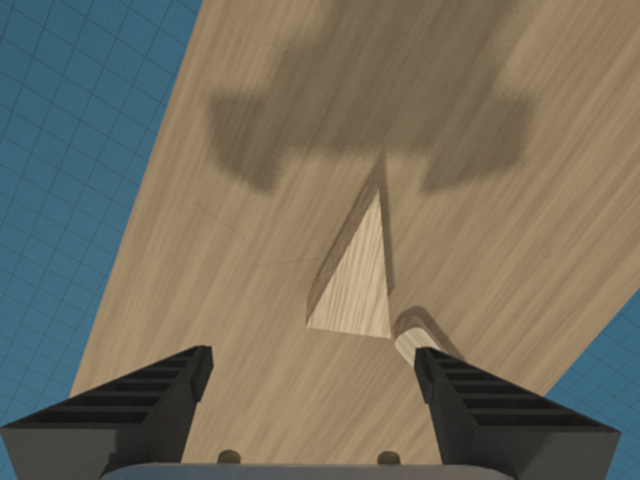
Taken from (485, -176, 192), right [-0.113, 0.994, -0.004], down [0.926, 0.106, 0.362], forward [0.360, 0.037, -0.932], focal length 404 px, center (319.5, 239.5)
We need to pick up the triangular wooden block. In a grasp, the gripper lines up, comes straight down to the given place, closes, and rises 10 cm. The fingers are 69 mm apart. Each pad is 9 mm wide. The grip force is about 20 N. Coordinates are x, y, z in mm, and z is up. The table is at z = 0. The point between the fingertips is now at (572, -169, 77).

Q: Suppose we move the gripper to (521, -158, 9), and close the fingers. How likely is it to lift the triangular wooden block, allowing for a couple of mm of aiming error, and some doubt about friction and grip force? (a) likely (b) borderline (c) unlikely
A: b
